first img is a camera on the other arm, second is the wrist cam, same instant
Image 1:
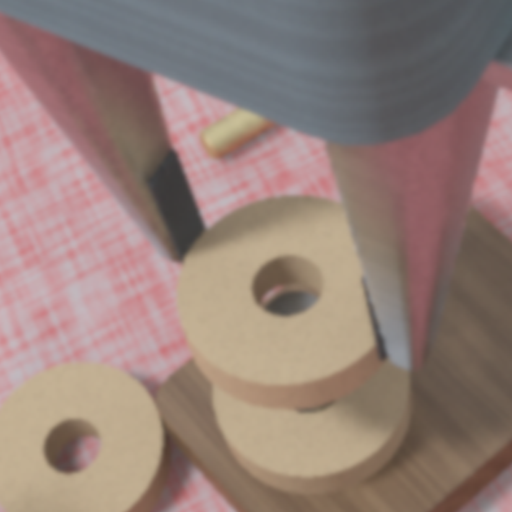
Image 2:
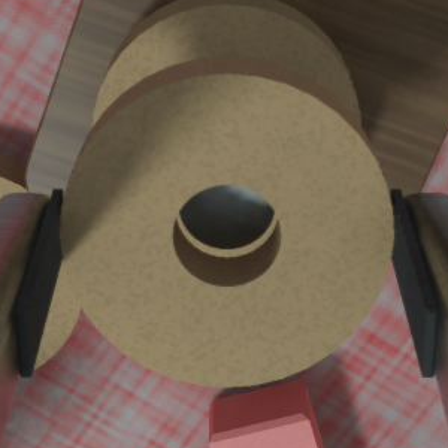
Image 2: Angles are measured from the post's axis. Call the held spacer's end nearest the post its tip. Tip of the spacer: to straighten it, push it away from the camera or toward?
Toward
